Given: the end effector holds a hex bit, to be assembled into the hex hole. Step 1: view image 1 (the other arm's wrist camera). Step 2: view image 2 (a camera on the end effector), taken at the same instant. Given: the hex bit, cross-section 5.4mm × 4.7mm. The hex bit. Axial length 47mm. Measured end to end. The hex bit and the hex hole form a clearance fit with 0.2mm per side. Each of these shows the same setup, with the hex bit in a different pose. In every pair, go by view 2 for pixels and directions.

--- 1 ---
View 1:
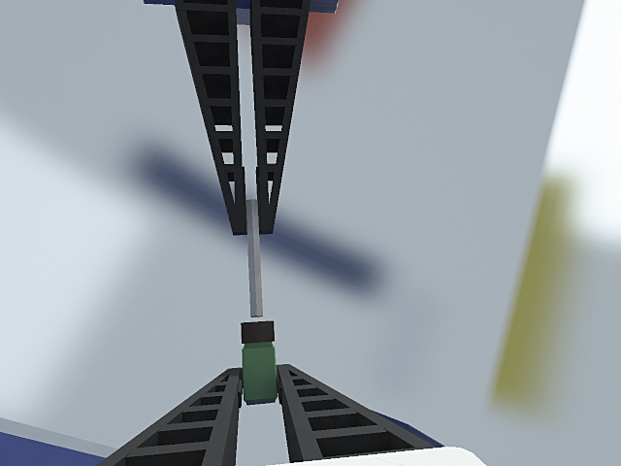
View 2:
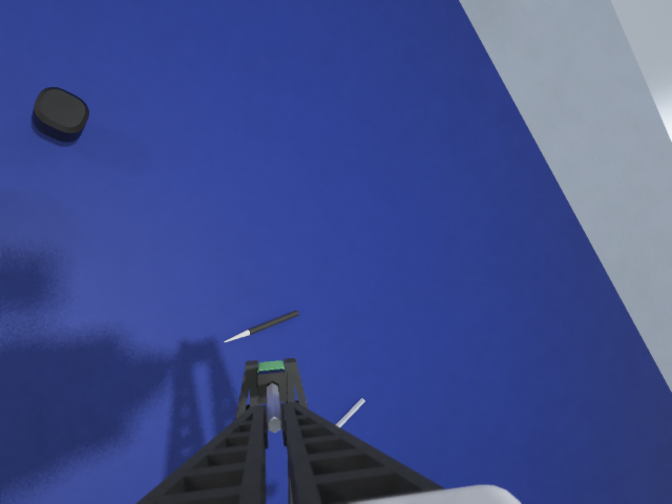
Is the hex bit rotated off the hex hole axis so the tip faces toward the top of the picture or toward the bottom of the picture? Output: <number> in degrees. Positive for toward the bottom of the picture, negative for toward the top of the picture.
0
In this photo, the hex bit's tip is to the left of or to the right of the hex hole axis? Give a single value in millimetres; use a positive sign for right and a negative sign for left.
0
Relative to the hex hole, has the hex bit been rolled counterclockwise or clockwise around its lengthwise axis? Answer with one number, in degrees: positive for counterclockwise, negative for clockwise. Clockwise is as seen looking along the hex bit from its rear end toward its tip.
0
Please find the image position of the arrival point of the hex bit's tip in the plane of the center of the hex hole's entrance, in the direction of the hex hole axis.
(272, 388)
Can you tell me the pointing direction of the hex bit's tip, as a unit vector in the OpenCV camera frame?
[-0.15, 0.02, 0.99]
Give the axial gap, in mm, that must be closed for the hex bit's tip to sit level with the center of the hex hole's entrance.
2 mm

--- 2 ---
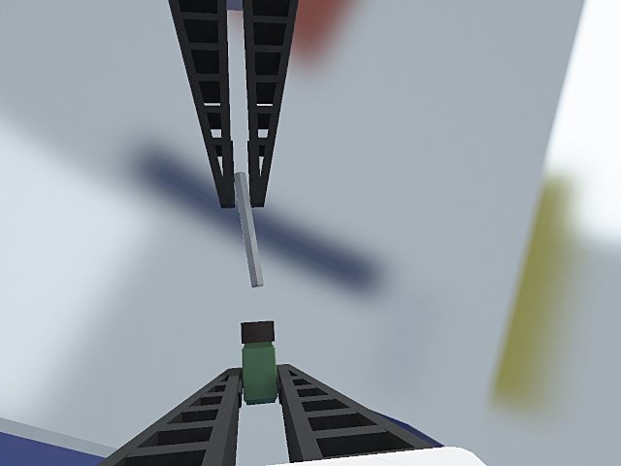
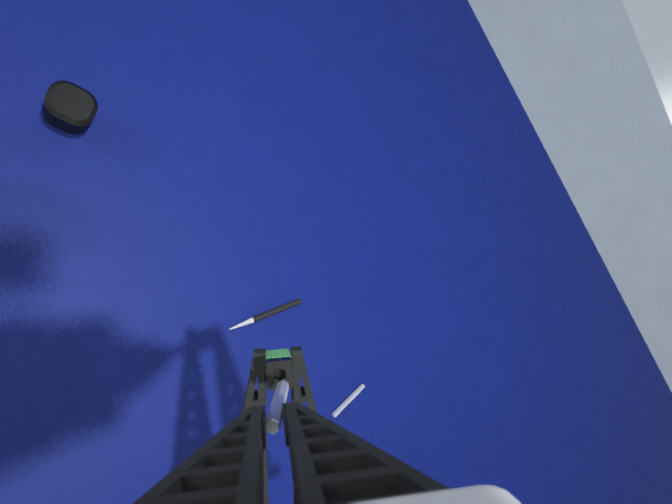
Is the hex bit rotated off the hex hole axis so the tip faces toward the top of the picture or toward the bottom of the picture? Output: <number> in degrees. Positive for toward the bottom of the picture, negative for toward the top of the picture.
-1
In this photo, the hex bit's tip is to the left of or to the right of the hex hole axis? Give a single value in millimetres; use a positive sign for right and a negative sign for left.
1
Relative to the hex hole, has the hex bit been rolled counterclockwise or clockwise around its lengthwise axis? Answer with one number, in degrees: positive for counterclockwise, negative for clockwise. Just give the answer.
1
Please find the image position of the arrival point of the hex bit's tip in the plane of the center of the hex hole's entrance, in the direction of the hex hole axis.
(281, 377)
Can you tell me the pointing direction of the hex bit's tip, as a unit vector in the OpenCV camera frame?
[-0.04, -0.02, 1.00]
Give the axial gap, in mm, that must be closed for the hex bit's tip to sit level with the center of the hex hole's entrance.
13 mm

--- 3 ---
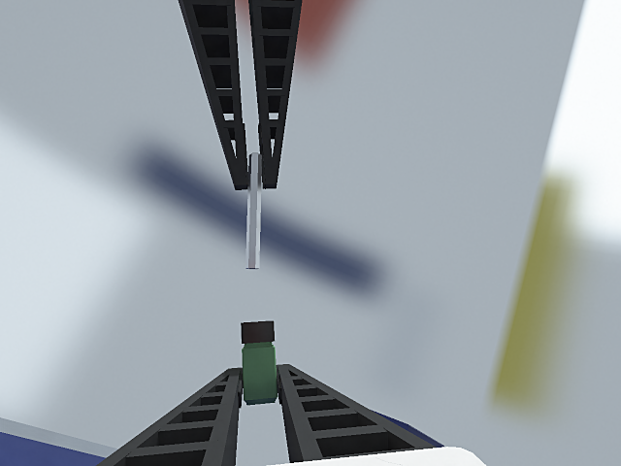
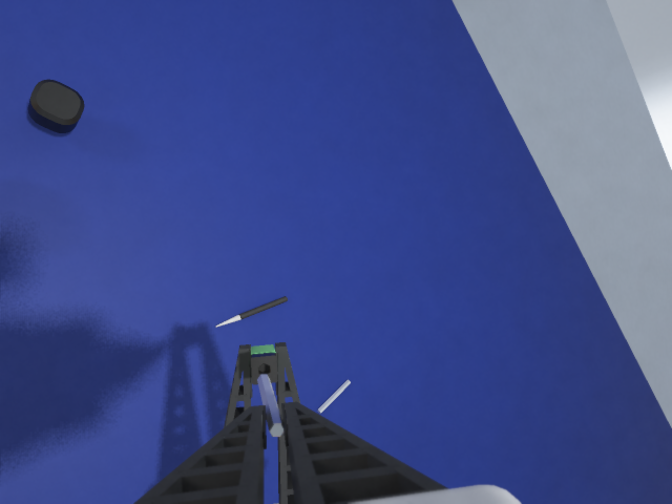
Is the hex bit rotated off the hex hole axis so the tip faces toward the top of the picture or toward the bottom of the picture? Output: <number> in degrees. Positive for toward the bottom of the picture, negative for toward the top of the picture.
-6
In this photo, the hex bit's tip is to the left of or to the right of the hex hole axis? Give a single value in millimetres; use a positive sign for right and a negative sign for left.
-1
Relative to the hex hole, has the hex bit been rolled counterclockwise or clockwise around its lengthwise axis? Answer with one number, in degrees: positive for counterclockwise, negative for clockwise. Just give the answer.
23
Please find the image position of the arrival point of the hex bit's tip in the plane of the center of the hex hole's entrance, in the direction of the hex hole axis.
(262, 367)
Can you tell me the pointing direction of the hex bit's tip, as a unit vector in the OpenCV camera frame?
[-0.25, -0.11, 0.96]
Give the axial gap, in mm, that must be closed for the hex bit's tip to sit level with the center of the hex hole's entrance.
21 mm
